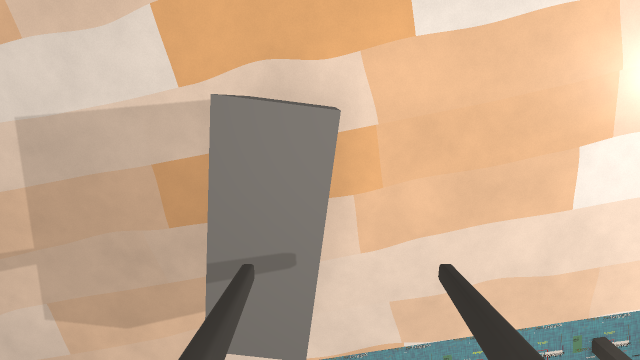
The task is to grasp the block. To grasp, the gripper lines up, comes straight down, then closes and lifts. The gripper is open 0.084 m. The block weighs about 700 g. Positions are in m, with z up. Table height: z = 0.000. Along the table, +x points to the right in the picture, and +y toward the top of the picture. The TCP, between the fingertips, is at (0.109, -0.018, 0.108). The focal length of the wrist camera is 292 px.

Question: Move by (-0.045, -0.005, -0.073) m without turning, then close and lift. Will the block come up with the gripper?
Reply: Yes.

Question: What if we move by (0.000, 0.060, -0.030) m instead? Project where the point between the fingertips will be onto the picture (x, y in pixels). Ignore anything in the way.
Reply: (344, 132)

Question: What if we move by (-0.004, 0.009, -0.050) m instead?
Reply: (334, 212)

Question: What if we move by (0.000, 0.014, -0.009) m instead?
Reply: (345, 235)
